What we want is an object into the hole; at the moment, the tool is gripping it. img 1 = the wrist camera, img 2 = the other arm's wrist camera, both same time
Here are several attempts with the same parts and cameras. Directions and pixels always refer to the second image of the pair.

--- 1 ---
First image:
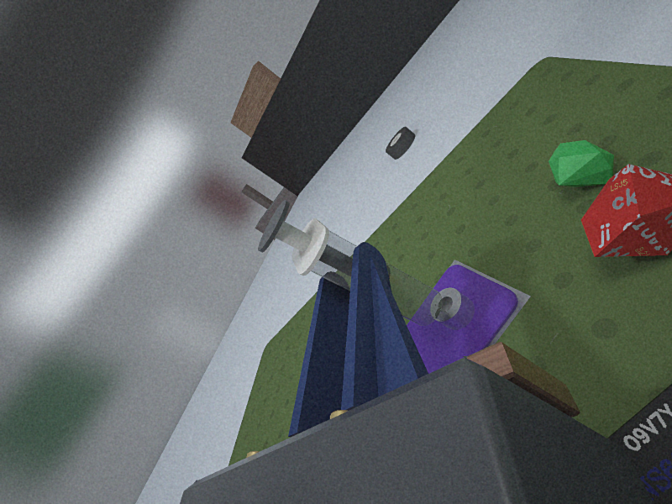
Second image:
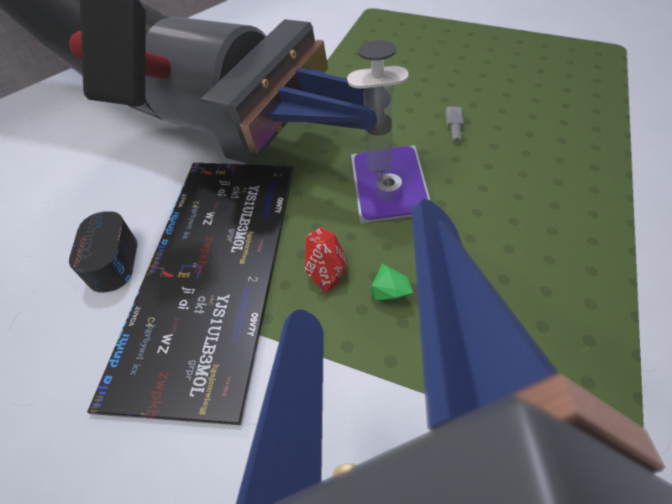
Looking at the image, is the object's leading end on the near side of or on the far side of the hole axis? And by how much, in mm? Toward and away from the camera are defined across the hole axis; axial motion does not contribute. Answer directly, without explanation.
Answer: 4.0 mm to the far side
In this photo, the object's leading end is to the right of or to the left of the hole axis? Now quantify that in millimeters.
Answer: 6.2 mm left
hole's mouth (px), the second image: (389, 182)
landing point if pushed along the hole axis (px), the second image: (379, 178)

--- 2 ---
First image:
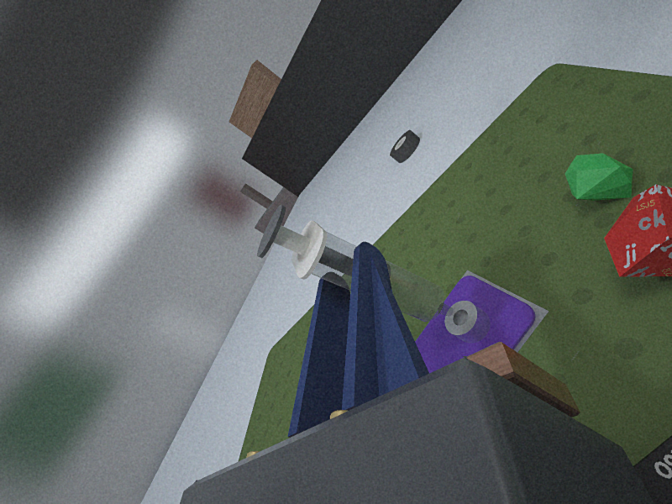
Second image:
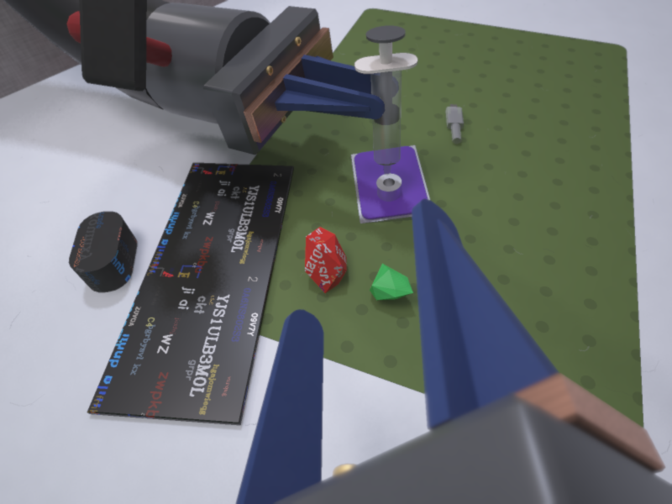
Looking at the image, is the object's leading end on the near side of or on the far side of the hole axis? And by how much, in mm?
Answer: 0.4 mm to the far side
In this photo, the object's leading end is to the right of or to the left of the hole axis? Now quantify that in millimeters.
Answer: 0.9 mm left
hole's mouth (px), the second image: (389, 182)
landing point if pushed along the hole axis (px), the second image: (387, 182)

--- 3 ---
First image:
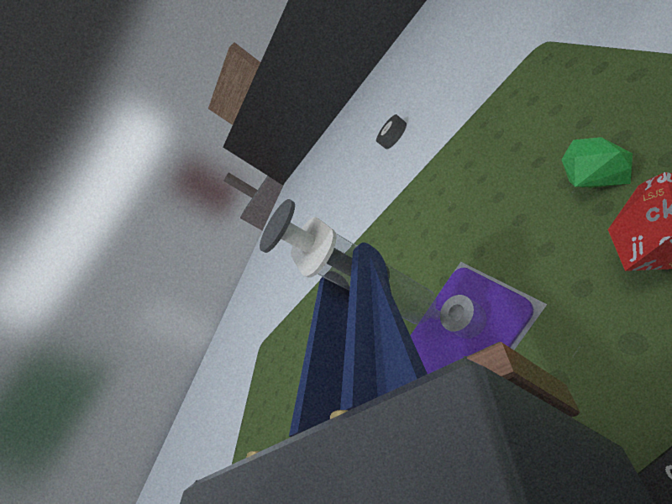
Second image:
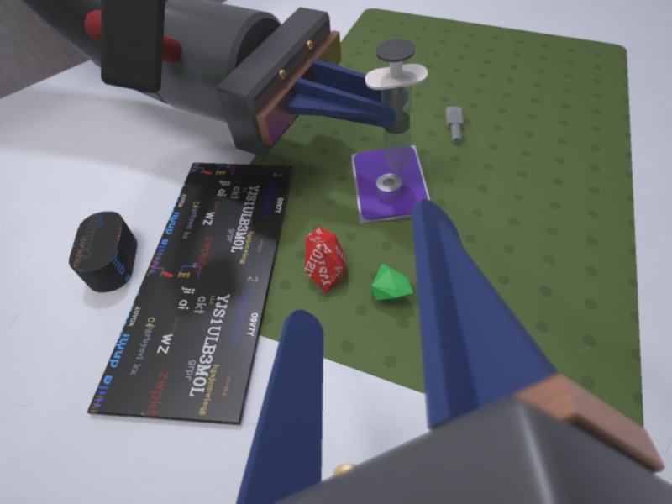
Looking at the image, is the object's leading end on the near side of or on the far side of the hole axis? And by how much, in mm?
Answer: 7.0 mm to the far side
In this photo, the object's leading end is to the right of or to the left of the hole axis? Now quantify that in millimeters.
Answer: 6.4 mm right
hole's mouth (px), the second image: (389, 182)
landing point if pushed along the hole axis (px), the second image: (398, 174)

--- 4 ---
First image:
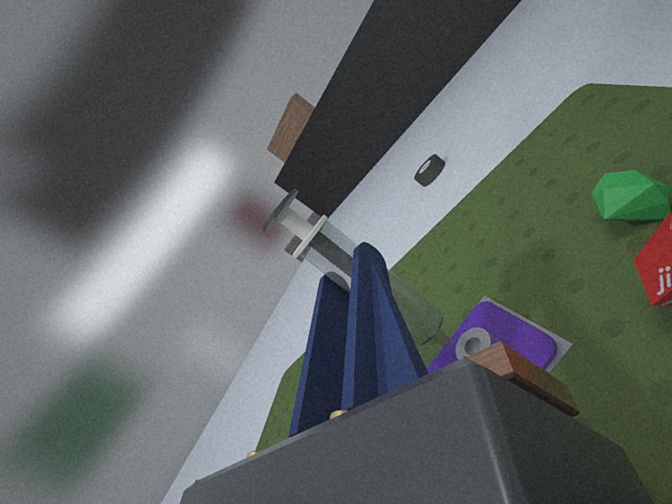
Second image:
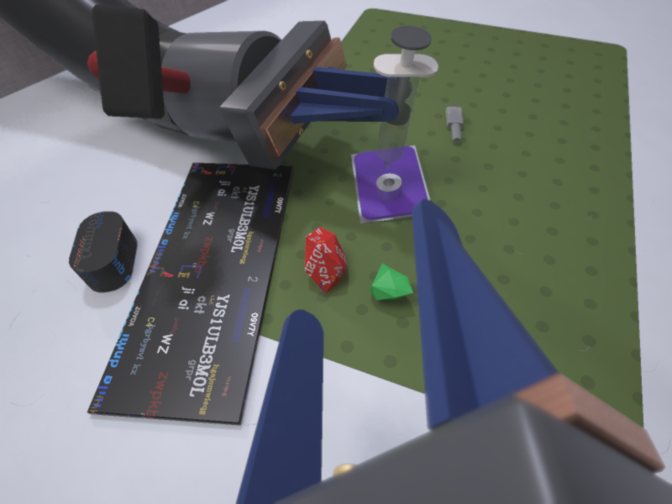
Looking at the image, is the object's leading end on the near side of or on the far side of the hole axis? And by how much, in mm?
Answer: 5.0 mm to the far side
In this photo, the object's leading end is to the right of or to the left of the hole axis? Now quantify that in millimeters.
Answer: 0.9 mm left
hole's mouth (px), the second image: (389, 182)
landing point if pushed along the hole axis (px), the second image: (387, 177)

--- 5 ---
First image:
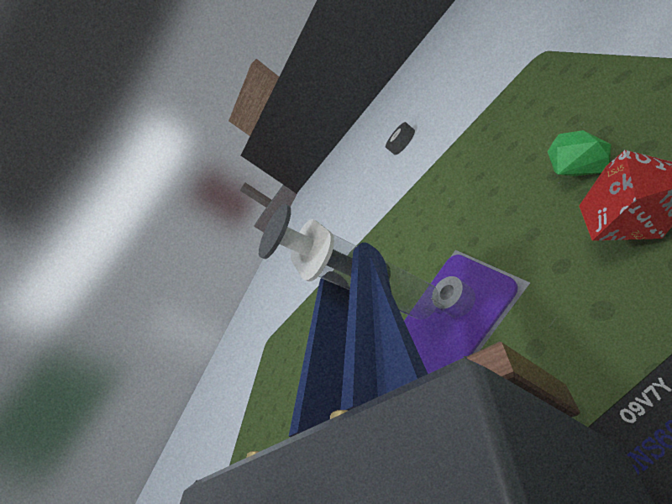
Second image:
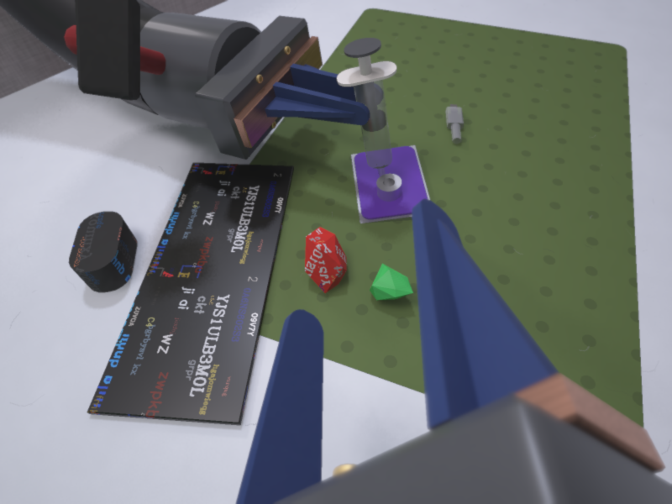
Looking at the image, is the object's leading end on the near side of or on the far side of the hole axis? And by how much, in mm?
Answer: 7.8 mm to the far side
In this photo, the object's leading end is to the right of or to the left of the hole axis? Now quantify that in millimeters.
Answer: 4.6 mm left
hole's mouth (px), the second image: (389, 182)
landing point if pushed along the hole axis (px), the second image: (382, 174)
